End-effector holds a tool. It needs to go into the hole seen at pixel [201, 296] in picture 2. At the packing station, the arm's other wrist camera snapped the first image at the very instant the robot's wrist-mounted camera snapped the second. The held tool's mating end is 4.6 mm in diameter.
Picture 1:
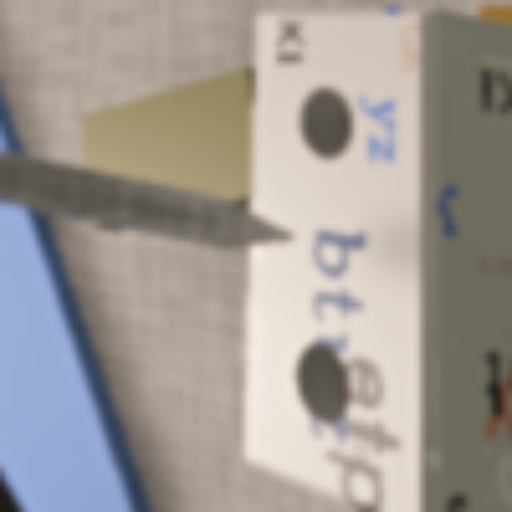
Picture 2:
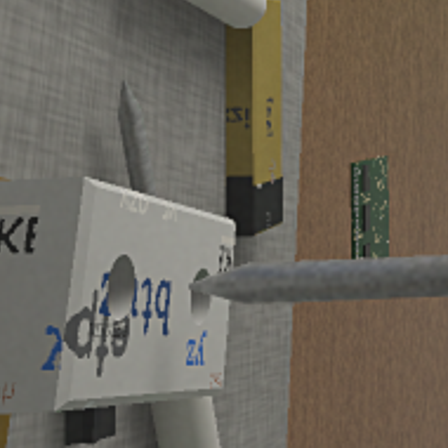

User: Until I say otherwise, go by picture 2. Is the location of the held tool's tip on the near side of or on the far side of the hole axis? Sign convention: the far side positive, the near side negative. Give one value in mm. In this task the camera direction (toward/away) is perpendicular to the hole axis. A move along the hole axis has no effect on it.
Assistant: -11

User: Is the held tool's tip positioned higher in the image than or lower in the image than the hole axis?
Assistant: Higher

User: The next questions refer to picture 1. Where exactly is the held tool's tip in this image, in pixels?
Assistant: (292, 237)

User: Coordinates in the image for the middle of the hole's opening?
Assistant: (326, 123)

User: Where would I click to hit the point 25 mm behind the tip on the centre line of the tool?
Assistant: (44, 186)

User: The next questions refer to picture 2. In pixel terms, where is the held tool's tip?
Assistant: (189, 286)

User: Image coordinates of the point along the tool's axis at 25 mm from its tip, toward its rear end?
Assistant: (398, 277)

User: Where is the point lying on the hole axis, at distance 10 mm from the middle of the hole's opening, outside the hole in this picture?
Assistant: (278, 293)

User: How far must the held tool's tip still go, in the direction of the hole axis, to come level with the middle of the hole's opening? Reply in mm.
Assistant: 3 mm

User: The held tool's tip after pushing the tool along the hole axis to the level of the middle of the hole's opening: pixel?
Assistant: (166, 287)

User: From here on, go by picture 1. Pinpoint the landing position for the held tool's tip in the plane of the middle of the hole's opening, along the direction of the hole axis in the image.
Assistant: (319, 243)
